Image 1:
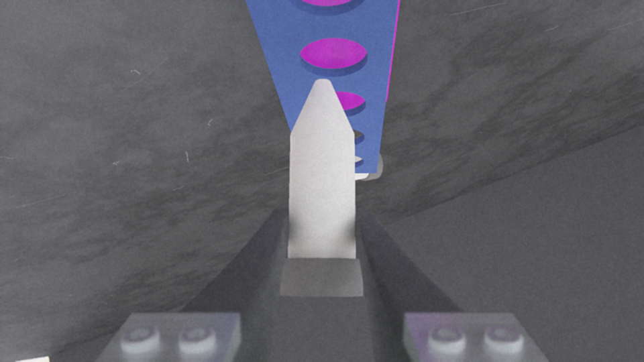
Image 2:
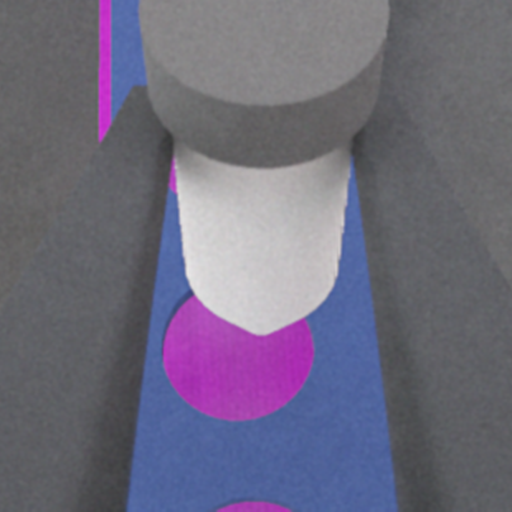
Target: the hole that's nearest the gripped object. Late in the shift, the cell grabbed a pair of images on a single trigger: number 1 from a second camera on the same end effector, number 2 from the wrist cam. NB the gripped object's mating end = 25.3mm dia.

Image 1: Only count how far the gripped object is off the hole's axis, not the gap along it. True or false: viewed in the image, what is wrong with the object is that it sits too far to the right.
False
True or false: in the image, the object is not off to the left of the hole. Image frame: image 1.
False
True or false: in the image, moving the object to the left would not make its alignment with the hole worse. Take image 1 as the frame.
False
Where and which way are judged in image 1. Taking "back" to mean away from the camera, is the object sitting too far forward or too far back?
too far back
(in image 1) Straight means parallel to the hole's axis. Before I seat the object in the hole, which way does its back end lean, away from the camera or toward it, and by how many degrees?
Away from the camera, by 5 degrees.
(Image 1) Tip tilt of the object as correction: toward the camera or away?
As correction, the tip should be tilted 5° away from the camera.
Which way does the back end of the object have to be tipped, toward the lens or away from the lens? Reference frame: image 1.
Toward the lens
